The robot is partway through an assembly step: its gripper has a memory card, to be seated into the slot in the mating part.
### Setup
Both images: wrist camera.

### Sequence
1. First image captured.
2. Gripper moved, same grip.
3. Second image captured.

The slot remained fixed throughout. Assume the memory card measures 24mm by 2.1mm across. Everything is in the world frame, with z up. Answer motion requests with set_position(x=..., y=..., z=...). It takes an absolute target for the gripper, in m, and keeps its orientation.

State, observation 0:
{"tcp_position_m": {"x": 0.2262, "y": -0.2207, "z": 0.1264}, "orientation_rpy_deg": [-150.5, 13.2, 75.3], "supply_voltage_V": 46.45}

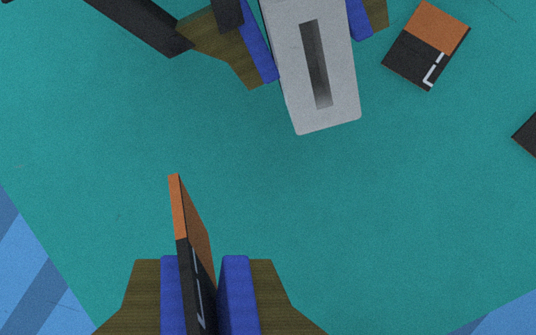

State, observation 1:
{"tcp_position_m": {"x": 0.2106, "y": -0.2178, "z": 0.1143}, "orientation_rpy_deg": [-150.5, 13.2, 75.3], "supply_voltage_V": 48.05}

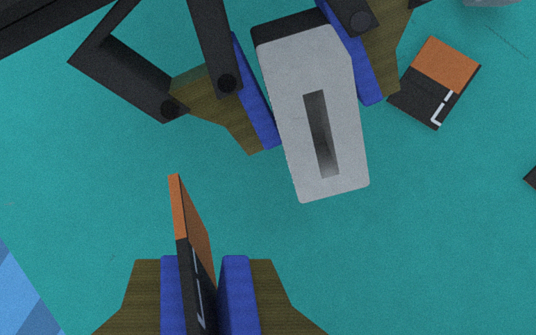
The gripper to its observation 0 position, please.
set_position(x=0.2262, y=-0.2207, z=0.1264)
